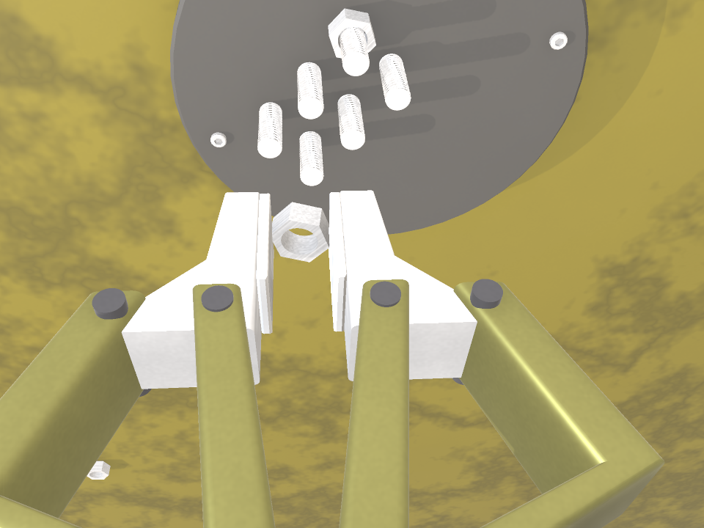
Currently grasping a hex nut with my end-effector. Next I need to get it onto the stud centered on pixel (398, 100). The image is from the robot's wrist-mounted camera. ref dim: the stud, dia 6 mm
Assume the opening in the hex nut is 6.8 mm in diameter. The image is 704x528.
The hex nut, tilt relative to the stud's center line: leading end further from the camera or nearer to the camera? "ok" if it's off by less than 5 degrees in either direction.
ok

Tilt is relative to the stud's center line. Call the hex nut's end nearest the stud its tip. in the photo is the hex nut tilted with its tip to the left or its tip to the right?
right

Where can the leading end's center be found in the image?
[302, 222]

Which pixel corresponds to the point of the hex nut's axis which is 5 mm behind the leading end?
[299, 241]

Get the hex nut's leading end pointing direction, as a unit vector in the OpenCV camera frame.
[0.06, -0.72, 0.69]

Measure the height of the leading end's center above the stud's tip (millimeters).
38 mm

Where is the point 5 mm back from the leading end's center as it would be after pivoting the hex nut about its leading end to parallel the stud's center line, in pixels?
[303, 241]

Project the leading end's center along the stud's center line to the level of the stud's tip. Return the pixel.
[299, 108]

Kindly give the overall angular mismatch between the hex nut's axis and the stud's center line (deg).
8 degrees
